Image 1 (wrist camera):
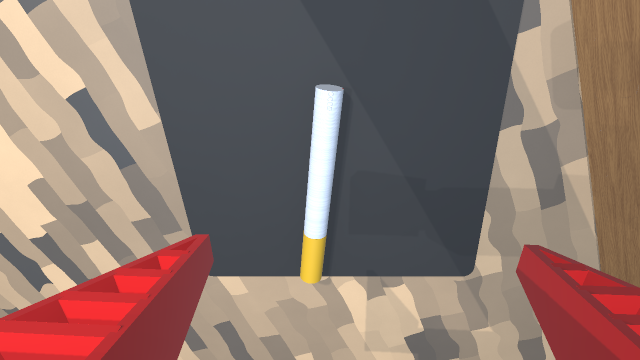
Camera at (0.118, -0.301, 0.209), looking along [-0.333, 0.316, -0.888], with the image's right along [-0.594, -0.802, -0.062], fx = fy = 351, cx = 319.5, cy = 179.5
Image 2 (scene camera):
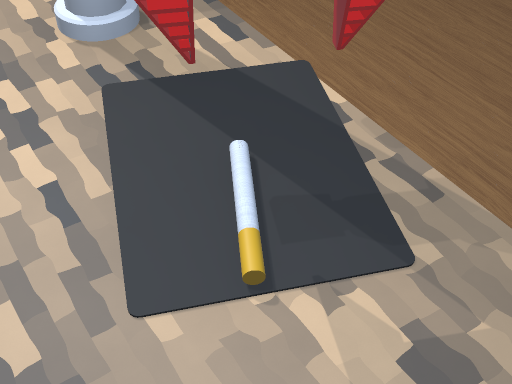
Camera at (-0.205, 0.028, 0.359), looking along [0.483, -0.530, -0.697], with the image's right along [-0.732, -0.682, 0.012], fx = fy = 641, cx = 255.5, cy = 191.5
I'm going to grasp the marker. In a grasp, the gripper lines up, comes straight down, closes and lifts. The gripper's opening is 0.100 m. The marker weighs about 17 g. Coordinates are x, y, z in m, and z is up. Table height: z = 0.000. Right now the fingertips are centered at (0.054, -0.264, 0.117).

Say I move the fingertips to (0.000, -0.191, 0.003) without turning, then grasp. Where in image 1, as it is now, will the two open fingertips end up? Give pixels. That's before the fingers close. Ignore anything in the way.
(244, 243) and (381, 248)

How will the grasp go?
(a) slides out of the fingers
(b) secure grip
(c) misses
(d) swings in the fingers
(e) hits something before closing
b
